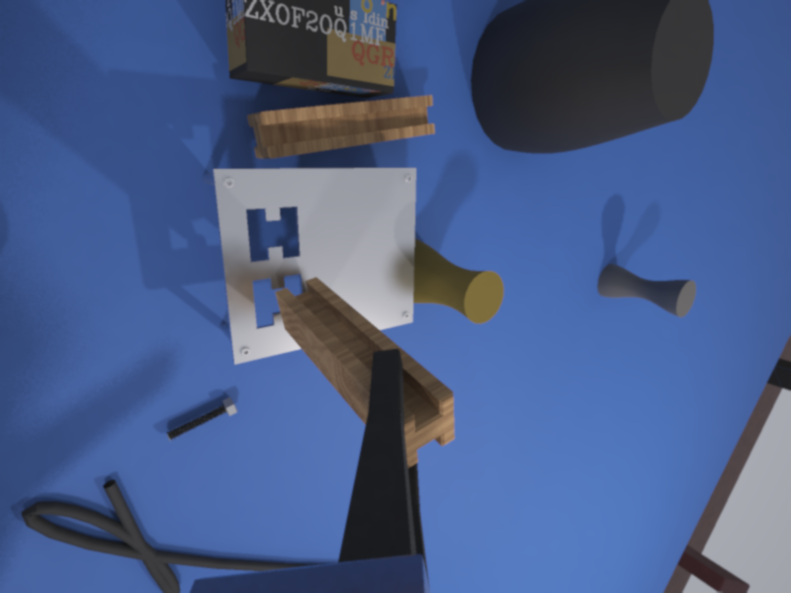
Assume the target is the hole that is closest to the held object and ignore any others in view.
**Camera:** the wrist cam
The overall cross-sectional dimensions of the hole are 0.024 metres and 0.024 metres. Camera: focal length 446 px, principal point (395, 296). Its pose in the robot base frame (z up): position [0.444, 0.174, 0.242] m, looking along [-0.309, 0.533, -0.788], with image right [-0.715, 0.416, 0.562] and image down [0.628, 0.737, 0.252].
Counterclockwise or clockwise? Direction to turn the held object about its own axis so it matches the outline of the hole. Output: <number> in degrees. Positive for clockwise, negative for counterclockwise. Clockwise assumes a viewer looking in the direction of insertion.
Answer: 12
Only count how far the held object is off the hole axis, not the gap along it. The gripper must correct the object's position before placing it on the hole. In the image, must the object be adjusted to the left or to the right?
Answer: To the left
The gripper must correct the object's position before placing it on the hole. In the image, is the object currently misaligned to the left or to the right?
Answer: To the right
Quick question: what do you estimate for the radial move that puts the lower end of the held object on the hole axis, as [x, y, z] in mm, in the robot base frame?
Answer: [6.7, -4.3, 0.0]
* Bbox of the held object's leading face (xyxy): [277, 279, 320, 324]
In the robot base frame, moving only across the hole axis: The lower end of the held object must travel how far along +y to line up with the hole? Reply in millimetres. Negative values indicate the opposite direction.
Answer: -4.3
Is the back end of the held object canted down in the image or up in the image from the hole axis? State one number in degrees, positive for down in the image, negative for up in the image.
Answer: 8
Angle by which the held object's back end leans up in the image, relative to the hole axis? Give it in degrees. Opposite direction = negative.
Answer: -8
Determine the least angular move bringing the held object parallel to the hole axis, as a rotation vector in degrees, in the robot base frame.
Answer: [7, -4, 0]
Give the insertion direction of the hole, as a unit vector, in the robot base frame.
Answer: [0.00, 0.00, -1.00]
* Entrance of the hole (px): (279, 301)
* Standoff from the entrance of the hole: 6.5 mm
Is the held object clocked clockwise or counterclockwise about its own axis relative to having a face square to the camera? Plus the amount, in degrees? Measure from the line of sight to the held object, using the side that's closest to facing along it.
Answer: Clockwise, 27°
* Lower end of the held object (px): (299, 302)
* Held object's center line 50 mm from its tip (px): (348, 351)
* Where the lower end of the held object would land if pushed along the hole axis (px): (294, 298)
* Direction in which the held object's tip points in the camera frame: [-0.55, -0.39, 0.74]
